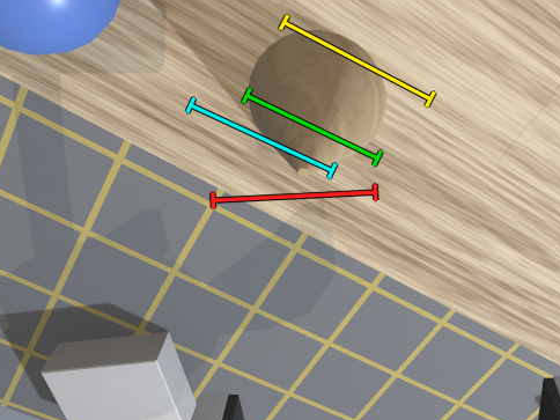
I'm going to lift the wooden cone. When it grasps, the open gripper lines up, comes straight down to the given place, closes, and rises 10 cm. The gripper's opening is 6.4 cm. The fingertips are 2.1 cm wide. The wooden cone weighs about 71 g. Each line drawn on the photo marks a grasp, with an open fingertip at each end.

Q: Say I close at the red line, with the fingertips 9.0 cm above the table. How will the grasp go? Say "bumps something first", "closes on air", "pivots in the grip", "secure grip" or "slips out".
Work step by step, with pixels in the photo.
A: Open fingertips: (213, 200) and (375, 192)
Way in: clear.
Between the pads: nothing. They close 0.5 cm short of it.
Answer: closes on air
